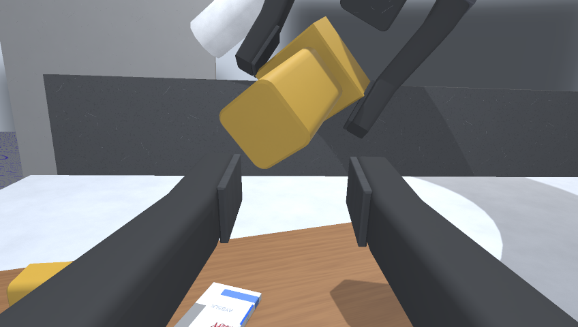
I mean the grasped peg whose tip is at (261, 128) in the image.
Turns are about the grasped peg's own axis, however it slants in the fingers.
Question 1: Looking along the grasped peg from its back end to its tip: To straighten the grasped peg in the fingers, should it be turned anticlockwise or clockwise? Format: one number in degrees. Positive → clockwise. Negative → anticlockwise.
26
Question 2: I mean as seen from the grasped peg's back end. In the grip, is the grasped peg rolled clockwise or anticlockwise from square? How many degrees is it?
anticlockwise, 26°
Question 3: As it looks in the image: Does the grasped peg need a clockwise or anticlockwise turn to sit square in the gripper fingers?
anticlockwise
